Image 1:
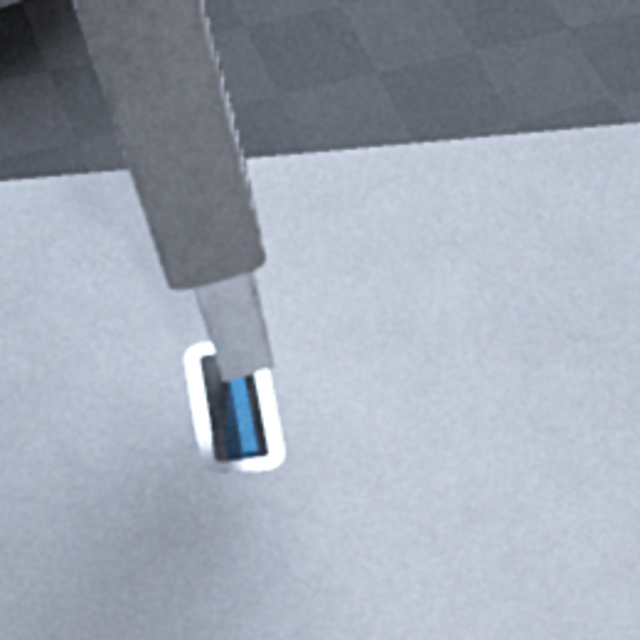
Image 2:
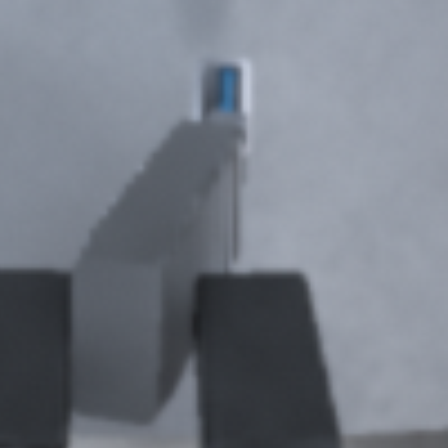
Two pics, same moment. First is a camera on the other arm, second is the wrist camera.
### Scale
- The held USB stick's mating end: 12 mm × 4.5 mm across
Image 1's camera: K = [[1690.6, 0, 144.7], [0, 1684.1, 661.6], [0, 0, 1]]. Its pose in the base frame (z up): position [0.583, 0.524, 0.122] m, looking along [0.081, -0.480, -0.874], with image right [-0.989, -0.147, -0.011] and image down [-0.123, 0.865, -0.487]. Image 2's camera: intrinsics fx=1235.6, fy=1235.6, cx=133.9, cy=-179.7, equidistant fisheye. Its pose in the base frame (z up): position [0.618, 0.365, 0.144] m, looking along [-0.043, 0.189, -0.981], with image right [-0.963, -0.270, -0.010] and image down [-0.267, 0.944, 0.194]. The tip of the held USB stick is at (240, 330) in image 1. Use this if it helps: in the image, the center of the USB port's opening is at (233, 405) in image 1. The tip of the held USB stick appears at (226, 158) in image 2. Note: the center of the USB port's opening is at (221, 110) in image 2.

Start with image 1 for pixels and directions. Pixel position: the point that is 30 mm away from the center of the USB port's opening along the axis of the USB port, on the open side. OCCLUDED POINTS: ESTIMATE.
(247, 163)

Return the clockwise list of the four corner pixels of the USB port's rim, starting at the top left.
(197, 354), (251, 349), (271, 457), (215, 463)

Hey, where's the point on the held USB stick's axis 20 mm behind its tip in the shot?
(183, 139)

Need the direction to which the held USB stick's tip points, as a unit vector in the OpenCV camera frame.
[0.26, 0.58, 0.77]

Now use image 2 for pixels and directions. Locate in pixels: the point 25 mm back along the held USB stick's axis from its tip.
(184, 228)

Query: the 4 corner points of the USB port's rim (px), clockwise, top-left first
(202, 65), (243, 65), (239, 153), (199, 153)

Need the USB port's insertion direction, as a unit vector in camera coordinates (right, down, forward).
[0.01, -0.19, 0.98]

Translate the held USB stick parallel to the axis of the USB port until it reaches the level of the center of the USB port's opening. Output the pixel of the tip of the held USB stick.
(221, 117)

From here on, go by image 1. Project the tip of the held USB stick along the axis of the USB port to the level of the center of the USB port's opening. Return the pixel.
(235, 414)

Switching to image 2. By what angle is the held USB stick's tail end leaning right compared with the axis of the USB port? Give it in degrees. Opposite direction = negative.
-12

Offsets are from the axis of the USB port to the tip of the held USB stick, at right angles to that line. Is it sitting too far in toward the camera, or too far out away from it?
Too far out away from it

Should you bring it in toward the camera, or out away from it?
In toward the camera

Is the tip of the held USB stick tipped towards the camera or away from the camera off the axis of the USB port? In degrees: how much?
11° away

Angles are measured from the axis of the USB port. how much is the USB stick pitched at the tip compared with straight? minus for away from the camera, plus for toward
-11°

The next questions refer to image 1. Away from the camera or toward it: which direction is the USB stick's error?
Toward the camera.
